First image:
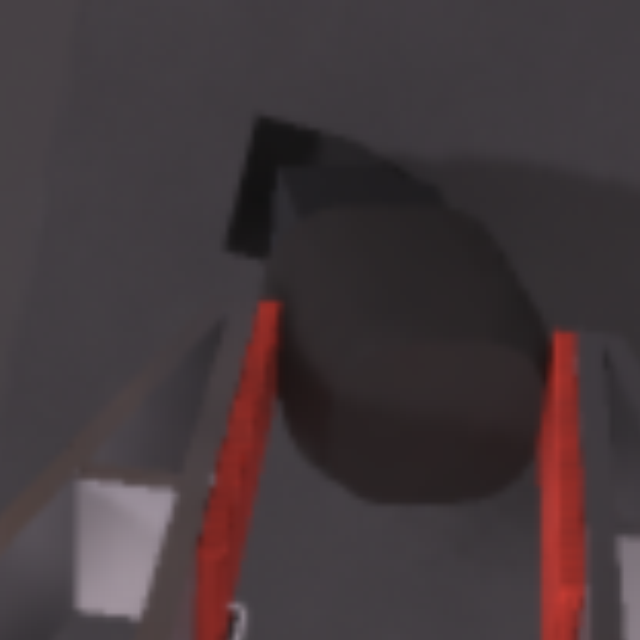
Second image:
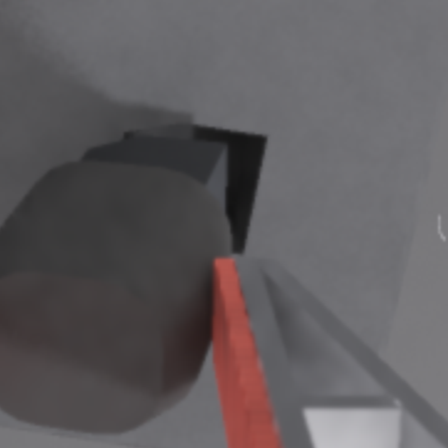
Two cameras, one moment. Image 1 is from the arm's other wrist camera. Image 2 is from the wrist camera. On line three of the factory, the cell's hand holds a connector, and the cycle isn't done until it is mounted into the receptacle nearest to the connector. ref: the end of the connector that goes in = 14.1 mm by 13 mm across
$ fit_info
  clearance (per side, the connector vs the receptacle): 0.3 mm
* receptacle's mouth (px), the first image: x=320, y=204
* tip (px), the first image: x=352, y=233
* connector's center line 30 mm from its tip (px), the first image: x=427, y=403
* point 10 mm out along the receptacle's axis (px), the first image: x=310, y=249
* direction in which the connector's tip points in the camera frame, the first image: [-0.22, -0.32, 0.92]
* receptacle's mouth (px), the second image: x=186, y=185
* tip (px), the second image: x=156, y=196
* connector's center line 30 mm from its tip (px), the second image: x=77, y=335
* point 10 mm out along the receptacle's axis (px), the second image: x=191, y=226
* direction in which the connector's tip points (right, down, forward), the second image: [0.26, -0.24, 0.94]
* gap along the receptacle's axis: 4 mm
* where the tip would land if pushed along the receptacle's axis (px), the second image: x=155, y=179
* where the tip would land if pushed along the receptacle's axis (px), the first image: x=355, y=214
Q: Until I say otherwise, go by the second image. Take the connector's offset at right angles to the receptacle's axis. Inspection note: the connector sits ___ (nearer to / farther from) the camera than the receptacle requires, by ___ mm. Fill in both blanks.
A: Nearer to, 1 mm
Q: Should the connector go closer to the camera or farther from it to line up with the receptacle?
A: Farther
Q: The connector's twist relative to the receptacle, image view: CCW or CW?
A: CCW
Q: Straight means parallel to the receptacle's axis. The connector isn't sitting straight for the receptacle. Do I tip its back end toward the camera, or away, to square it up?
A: Away
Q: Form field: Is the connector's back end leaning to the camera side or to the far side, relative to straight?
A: The back end leans 2° to the camera side.
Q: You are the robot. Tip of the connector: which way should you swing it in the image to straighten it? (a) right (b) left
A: b
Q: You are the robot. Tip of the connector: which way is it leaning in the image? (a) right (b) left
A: a
